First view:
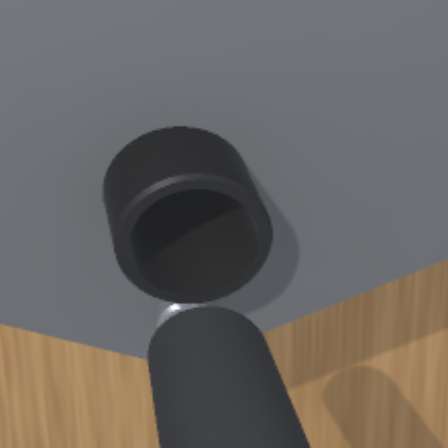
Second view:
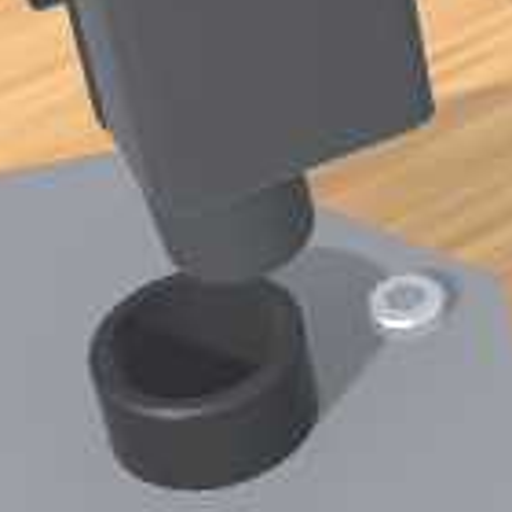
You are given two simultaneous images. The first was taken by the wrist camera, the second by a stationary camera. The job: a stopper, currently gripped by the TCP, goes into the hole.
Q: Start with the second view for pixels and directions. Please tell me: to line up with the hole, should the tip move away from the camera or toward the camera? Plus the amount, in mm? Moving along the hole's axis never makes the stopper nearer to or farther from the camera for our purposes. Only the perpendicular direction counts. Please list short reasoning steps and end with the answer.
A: The second view: tip at (240, 228), hole at (195, 337)
The first view: tip at (207, 357), hole at (193, 243)
Let g be the gap along the axis, d the offset away from the second view's camera, and s the offset to the right in the second view
s ≈ 4.9 mm
In the second view it looks 6.7 mm out along the axis: 0.75 g + 0.67 d - 0.01 s = 6.7
In the first view it looks -2.1 mm across the axis (right is positive): 0.85 d - 0.53 s = -2.1
Solving: g = 8.5 mm, d = 0.6 mm
Answer: 0.6 mm toward
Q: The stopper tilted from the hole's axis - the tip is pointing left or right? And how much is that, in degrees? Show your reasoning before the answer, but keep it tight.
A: Tip at (240, 228)
10 mm back along its center line: (208, 129)
If it were straight, that would be at (215, 121)
The difference has a component of 8.6 px left
At about 14.59 px/mm, that's 8.6 / 14.59 = 0.6 mm
Its tail end leans asin(0.6 / 10) = 3° that way, so its tip points right
Answer: 3° right
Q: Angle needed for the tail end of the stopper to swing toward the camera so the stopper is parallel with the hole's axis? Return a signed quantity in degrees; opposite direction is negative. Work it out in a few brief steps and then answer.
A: If it were straight, the stopper would be seen about 50° from end-on
It's seen about 46° from end-on
Its tail end leans 50 - 46 = 4° toward the camera, so its tip points away from the camera
Answer: -4
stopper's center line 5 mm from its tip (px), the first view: (221, 405)
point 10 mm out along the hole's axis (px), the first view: (222, 328)
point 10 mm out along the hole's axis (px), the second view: (170, 234)
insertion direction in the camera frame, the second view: [0.05, 0.77, 0.64]
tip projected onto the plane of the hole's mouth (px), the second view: (260, 315)
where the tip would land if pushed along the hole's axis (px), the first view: (185, 283)
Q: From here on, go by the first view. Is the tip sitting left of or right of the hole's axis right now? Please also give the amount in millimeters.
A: 2.0 mm left
